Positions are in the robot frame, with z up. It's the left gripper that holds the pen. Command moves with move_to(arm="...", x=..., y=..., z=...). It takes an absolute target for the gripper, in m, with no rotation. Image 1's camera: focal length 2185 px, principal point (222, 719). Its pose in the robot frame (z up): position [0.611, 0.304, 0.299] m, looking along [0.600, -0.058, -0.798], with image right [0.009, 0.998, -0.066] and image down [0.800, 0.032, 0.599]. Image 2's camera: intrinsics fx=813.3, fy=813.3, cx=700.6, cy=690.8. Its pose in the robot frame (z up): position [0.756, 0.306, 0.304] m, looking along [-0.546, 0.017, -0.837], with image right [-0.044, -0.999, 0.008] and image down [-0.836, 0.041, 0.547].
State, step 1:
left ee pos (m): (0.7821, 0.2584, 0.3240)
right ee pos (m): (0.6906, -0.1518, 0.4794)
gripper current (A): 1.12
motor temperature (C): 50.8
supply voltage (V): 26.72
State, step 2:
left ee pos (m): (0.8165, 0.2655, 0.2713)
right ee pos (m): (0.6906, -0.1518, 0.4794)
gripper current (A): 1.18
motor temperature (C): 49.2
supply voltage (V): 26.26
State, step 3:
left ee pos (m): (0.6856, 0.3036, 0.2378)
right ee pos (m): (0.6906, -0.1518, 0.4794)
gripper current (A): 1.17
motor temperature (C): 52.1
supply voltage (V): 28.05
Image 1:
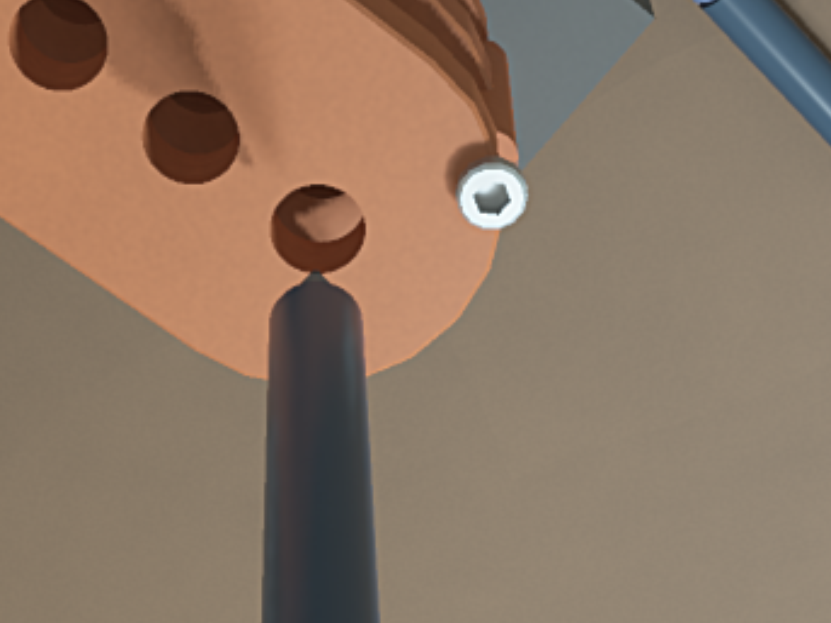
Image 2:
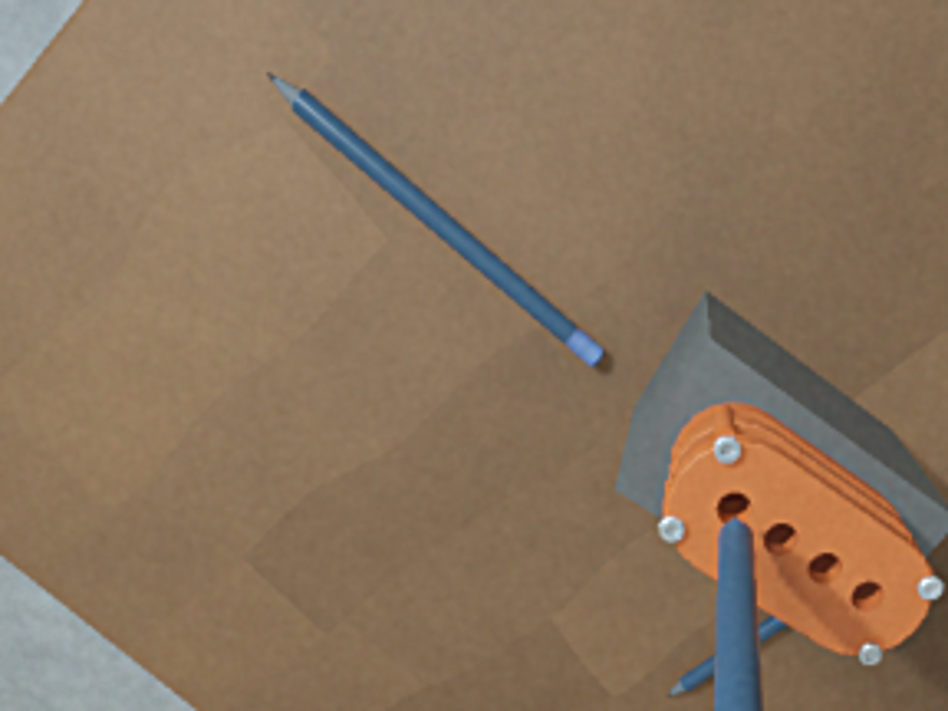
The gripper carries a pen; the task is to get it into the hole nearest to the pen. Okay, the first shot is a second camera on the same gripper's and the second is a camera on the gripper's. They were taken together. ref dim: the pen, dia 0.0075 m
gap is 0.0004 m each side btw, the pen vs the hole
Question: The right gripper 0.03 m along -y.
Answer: move_to(arm="right", x=0.6906, y=-0.1818, z=0.4794)
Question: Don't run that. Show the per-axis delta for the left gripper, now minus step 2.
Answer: (-0.1309, 0.0381, -0.0335)
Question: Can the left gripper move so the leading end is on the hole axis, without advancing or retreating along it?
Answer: move_to(arm="left", x=0.6849, y=0.3036, z=0.2378)
